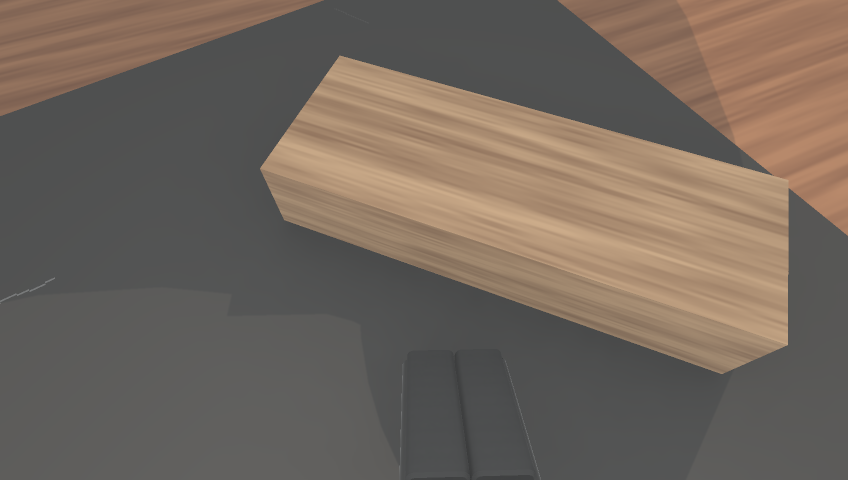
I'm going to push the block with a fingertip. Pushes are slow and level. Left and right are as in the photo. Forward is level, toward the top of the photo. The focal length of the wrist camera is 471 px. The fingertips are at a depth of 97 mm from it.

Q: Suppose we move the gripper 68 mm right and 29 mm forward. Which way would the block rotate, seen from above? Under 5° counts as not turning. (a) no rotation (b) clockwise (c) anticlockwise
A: c

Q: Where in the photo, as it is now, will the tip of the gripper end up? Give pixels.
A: (738, 254)

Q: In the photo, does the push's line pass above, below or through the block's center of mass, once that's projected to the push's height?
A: Below it

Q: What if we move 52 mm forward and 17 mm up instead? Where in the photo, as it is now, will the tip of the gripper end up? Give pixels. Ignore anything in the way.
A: (451, 128)

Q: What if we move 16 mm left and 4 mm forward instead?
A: (378, 359)

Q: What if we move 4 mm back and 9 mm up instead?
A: (457, 384)
